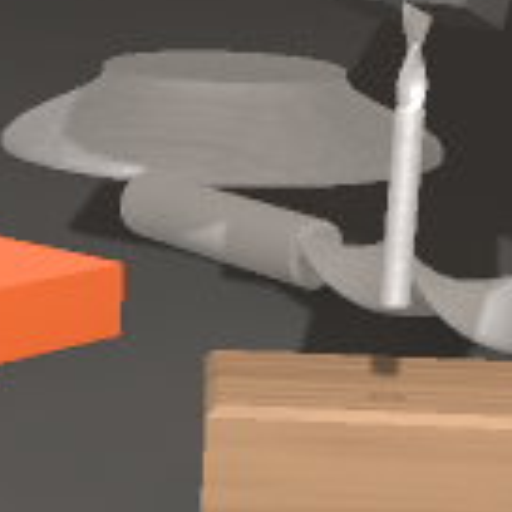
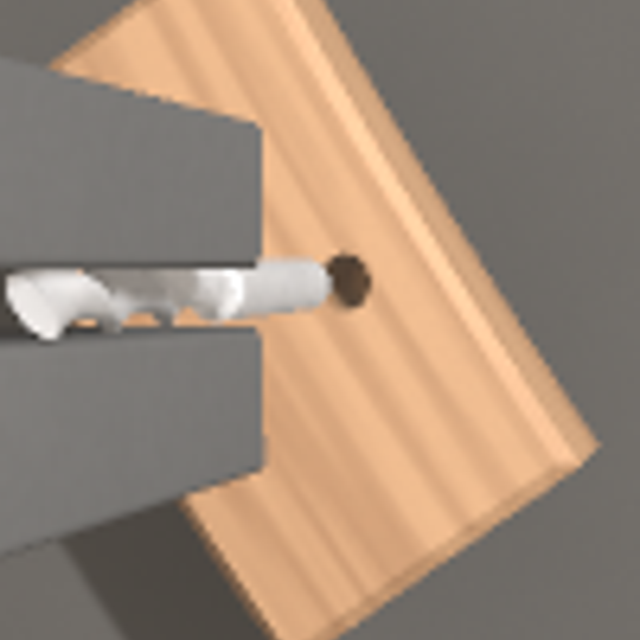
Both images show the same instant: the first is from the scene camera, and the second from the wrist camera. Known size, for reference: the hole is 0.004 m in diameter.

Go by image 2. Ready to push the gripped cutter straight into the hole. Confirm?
Yes. It's lined up and straight, so push it straight in.
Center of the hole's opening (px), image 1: [386, 397]
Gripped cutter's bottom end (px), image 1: [394, 306]
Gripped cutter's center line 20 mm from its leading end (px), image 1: [408, 125]
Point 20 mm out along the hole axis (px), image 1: [400, 220]
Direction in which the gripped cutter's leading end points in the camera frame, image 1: [-0.02, 0.94, 0.34]
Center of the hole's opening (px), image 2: [344, 282]
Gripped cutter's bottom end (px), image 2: [307, 284]
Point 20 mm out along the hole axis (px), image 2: [274, 287]
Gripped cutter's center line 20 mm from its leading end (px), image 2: [224, 291]
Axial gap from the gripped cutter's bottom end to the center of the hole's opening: 10.3 mm
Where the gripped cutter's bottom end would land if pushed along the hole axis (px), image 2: [341, 282]
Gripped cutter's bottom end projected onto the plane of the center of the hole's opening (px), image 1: [387, 396]
